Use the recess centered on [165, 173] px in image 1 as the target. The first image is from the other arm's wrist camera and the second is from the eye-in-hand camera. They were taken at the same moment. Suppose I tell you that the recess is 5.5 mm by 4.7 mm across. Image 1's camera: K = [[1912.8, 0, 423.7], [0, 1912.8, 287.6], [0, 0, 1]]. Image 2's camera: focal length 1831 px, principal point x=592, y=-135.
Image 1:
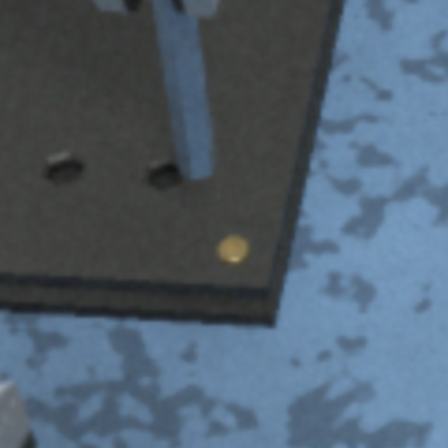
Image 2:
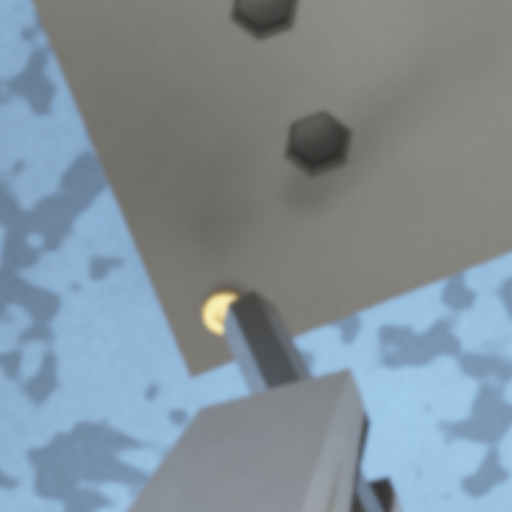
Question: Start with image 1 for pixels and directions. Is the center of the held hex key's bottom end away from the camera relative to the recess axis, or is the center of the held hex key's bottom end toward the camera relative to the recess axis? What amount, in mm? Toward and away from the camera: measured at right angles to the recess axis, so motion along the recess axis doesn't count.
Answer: 12.7 mm toward

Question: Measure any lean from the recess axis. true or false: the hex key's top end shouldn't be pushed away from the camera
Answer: true

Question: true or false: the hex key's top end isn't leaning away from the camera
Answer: false

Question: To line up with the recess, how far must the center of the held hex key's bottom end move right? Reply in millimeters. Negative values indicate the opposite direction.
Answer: -4.3

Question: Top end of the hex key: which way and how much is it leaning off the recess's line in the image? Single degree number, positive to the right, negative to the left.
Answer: 3°
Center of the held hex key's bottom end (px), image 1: x=198, y=170
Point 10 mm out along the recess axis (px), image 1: x=153, y=122
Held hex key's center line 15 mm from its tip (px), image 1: x=184, y=74
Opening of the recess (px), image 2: x=318, y=144
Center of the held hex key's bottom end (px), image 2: x=248, y=316
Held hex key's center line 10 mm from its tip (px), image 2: x=268, y=358
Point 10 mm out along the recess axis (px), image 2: x=324, y=181
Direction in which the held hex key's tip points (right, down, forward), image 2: [-0.35, -0.13, 0.93]
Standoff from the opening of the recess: 12.3 mm
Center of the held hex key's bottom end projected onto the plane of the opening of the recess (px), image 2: x=246, y=261
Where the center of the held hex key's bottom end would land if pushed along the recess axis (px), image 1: x=211, y=232

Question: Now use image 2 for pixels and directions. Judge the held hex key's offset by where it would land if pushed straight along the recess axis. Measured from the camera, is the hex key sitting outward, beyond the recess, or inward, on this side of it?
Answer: Outward

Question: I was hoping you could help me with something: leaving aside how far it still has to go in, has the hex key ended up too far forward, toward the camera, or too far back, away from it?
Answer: back

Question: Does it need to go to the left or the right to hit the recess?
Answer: right

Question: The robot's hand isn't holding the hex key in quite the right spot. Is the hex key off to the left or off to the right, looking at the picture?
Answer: It's off to the left.
